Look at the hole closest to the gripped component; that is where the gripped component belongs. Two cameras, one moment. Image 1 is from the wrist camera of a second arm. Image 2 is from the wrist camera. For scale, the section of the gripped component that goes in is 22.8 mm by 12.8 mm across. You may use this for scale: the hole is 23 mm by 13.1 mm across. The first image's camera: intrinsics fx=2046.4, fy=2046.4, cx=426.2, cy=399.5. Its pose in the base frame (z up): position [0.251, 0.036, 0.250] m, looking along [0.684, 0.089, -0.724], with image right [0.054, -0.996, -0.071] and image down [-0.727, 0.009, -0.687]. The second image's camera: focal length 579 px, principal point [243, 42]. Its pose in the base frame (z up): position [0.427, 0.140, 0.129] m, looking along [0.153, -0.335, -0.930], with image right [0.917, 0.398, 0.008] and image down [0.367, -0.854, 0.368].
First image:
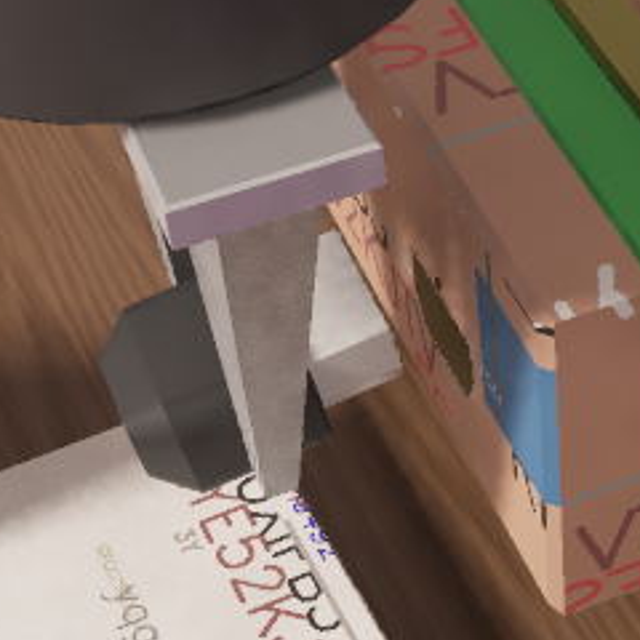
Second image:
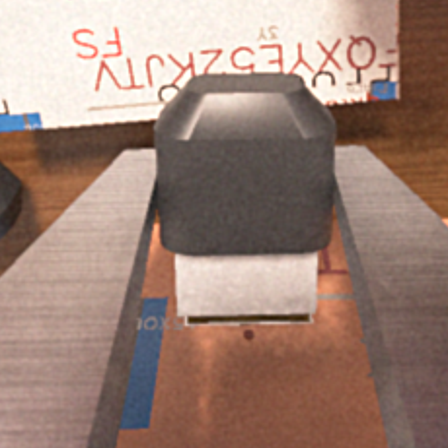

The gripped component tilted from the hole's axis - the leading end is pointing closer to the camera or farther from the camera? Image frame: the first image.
closer
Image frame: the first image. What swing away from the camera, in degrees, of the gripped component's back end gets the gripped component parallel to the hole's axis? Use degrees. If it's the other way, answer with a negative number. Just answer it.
-7
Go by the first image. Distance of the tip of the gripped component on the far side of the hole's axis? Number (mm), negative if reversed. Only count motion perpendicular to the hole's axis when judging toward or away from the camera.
-6.6
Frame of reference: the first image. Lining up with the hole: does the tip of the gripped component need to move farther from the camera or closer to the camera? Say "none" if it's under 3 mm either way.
farther
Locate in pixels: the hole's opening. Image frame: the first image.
[443, 329]
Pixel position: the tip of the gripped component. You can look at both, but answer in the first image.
[373, 308]
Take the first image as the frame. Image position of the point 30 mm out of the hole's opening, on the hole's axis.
[248, 393]
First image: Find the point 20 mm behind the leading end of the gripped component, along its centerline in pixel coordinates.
[243, 364]
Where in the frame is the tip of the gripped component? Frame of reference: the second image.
[245, 290]
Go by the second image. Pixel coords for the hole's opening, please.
[248, 295]
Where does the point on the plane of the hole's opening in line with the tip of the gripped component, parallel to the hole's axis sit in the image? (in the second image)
[246, 333]
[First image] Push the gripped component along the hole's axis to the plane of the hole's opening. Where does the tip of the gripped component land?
[440, 286]
